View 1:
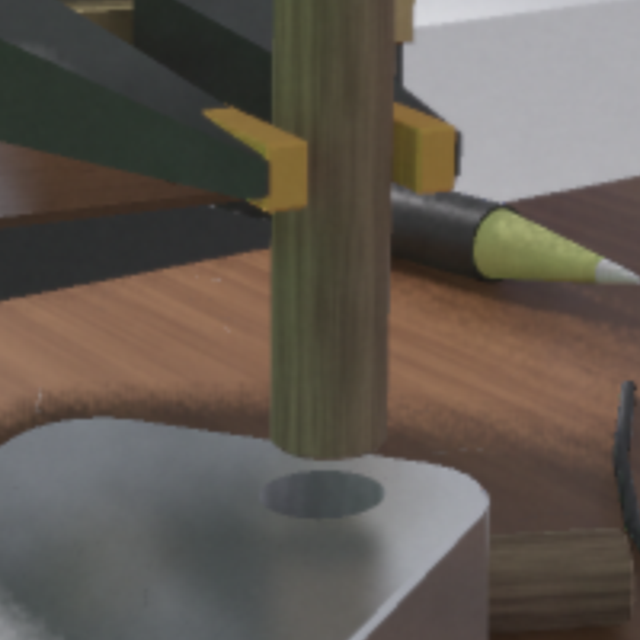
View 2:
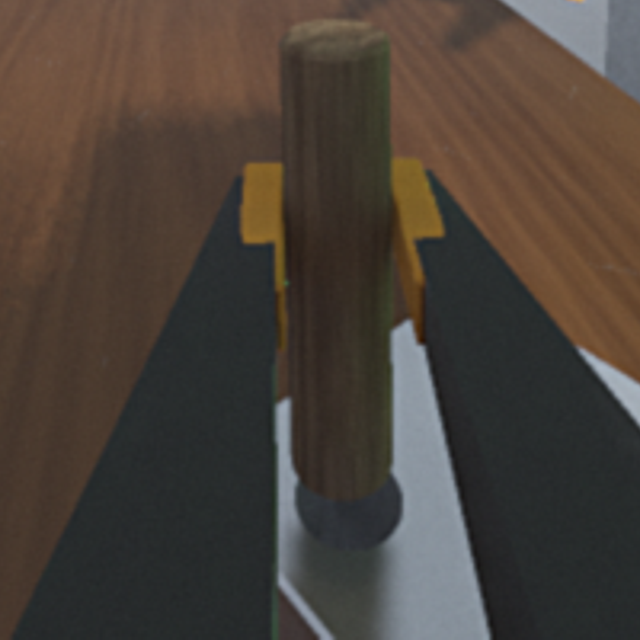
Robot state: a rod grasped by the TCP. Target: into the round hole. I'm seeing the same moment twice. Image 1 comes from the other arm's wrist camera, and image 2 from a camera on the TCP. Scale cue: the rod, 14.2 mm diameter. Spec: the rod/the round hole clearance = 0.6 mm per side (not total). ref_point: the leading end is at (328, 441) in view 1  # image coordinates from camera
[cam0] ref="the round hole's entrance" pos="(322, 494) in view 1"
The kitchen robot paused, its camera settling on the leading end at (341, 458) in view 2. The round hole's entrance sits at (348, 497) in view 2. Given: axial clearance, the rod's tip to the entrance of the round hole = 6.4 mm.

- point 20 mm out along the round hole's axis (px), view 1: (320, 337)
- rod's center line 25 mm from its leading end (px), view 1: (331, 242)
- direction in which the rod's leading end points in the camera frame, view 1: [-0.03, 0.98, 0.22]
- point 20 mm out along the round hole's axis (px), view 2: (350, 368)
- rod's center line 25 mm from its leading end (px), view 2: (338, 293)
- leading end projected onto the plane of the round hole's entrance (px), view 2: (341, 499)
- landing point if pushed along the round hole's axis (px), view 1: (328, 491)
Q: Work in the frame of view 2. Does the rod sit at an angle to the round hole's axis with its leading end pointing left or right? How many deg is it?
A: 1 degree right
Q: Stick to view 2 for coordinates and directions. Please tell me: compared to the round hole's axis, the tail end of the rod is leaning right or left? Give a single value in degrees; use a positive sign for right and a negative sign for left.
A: -1
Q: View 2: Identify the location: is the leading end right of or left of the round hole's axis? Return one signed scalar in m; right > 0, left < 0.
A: -0.001
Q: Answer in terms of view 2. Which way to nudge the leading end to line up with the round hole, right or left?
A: right
